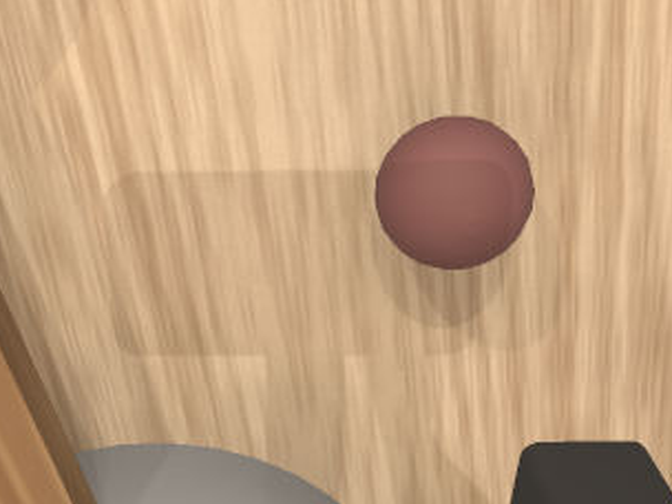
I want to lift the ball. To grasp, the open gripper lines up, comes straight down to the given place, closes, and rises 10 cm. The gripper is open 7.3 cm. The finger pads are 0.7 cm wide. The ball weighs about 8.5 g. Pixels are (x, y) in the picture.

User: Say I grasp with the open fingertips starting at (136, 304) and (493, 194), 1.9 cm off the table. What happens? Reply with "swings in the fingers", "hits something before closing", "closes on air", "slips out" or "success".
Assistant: hits something before closing
